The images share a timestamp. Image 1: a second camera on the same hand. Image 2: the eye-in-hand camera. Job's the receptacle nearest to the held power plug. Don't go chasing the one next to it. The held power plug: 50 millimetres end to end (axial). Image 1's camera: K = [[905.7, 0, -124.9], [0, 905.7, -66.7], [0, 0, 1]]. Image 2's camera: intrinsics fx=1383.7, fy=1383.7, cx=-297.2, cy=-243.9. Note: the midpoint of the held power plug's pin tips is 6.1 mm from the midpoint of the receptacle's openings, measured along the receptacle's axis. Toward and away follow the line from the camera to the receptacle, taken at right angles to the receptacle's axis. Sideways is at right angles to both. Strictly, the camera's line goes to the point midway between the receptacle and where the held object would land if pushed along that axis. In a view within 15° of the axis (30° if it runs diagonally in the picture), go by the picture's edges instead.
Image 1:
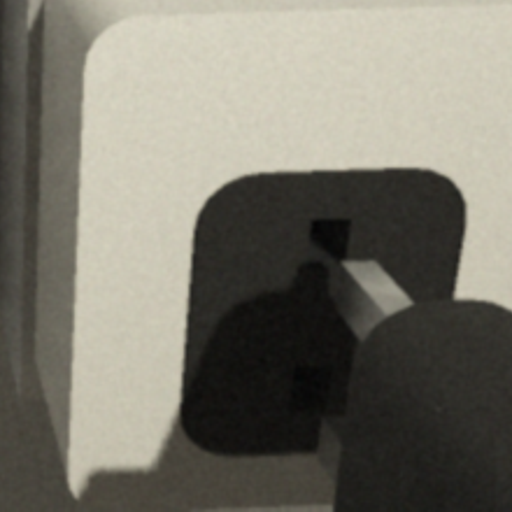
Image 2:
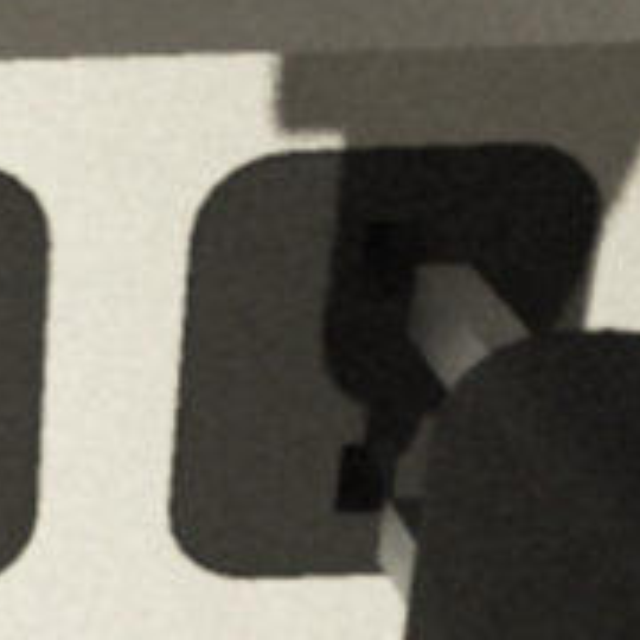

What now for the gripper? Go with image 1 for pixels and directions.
Move the held power plug 0.6 mm right and 0.8 mm towards the camera. Then push it straight in.
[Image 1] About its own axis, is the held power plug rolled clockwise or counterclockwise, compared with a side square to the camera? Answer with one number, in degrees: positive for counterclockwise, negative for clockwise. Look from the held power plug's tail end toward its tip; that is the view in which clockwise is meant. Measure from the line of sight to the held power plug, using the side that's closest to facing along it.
-36
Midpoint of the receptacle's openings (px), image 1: (319, 319)
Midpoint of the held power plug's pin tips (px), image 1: (342, 359)
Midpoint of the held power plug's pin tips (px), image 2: (418, 413)
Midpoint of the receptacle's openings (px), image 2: (379, 371)
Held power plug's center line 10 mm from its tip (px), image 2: (488, 511)
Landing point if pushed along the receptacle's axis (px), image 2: (381, 361)
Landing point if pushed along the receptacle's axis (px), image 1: (318, 325)
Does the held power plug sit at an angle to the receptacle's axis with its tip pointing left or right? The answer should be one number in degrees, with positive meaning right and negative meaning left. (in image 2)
0
